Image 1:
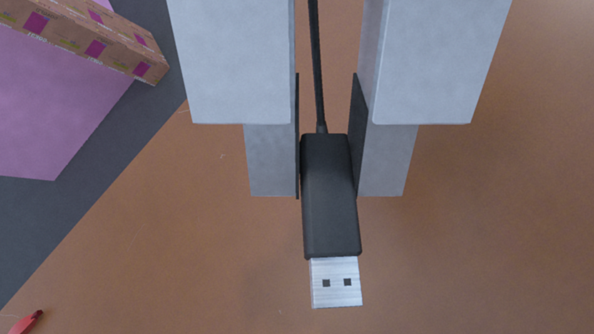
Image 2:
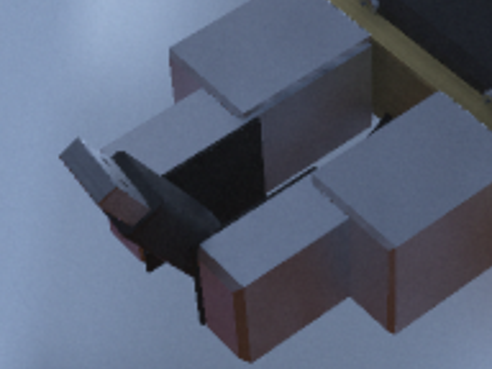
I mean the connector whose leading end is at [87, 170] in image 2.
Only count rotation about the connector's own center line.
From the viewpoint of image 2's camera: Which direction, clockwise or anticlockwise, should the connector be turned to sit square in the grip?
anticlockwise

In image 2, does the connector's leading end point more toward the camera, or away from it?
toward

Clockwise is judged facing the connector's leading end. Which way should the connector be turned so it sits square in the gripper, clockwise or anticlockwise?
anticlockwise

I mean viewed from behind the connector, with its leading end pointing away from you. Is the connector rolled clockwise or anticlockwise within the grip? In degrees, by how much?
7 degrees anticlockwise

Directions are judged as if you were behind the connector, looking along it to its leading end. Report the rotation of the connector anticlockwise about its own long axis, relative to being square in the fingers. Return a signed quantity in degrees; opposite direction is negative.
7
